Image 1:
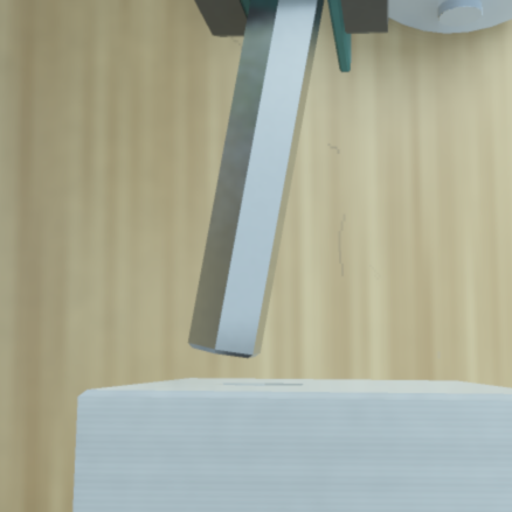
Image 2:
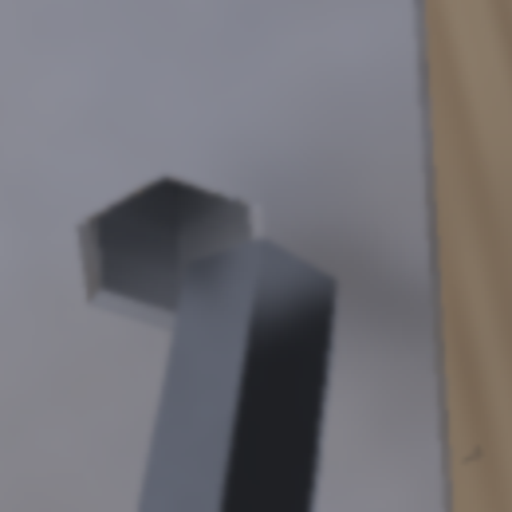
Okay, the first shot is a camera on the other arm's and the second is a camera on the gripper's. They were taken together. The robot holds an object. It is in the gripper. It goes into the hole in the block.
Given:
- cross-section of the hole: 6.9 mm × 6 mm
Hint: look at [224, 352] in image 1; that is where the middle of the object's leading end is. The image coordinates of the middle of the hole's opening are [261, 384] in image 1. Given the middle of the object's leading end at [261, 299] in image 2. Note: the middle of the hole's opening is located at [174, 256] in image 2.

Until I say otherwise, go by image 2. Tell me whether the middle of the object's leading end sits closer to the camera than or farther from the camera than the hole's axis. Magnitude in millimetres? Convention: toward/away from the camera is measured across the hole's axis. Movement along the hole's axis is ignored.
Closer, 0.1 mm
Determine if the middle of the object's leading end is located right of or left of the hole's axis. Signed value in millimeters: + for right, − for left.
+3.1
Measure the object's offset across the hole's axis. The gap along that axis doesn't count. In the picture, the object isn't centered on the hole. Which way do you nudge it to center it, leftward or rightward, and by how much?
Leftward, 3.1 mm
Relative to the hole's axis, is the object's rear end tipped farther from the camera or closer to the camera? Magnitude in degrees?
Closer, 4°
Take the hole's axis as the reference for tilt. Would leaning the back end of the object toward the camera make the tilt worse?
Yes
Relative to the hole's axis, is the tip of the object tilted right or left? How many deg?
Right, 10°
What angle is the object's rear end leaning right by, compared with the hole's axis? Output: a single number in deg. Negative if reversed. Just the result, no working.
-10
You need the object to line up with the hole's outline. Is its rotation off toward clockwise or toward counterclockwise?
It's off toward clockwise.
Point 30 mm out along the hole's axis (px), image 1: [267, 39]
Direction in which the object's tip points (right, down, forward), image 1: [-0.18, 0.98, -0.02]
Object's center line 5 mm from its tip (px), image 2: [246, 397]
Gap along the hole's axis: 2.6 mm
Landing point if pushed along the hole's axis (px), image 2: [257, 248]
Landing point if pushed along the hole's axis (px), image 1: [223, 383]
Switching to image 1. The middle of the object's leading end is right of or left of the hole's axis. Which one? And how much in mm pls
Left, 3.1 mm
